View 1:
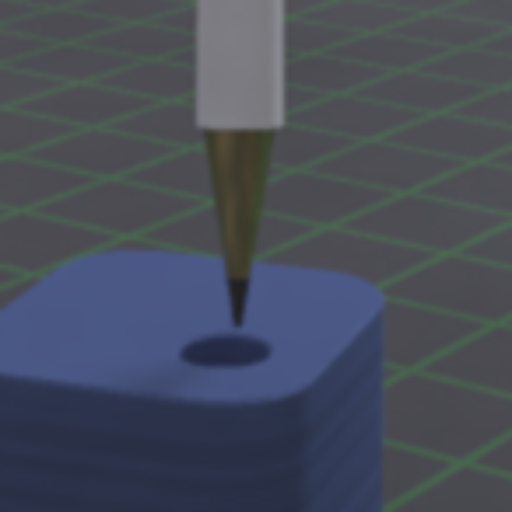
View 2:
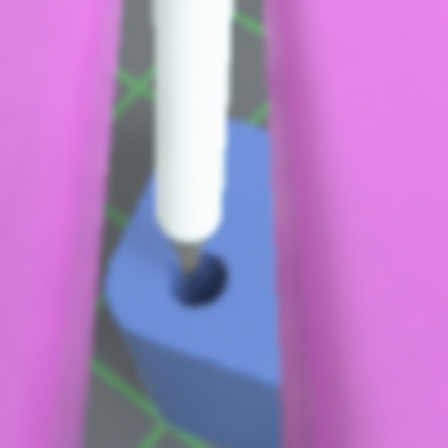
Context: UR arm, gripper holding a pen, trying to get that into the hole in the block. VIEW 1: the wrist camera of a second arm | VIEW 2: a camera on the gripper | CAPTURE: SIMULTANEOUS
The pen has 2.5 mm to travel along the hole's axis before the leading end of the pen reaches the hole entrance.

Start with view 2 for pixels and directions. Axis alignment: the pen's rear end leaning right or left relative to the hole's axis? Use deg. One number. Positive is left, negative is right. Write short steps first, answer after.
Leading end at x=186, y=277
50 mm back along its center line: x=191, y=66
If it were straight, that would be at x=111, y=64
The difference has a component of 74.7 px right
At about 9.55 px/mm, that's 74.7 / 9.55 = 7.8 mm
Its rear end leans asin(7.8 / 50) = 9° that way, so its leading end points left
=> -9
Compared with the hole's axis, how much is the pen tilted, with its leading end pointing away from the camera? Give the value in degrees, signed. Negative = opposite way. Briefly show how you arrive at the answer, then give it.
If it were straight, the pen would be seen about 28° from end-on
It's seen about 25° from end-on
Its rear end leans 28 - 25 = 3° toward the camera, so its leading end points away from the camera
=> 3
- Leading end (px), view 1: x=238, y=326
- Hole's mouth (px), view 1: x=224, y=350
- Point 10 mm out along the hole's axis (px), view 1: x=224, y=242
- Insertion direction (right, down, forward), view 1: [-0.01, 0.98, 0.18]
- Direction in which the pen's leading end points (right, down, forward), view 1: [-0.01, 1.00, 0.01]
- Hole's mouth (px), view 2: x=197, y=277
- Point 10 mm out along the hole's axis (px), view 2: x=184, y=241
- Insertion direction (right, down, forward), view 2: [0.14, 0.65, 0.74]
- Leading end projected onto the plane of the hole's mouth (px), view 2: x=189, y=286
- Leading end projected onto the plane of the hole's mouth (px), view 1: x=237, y=353
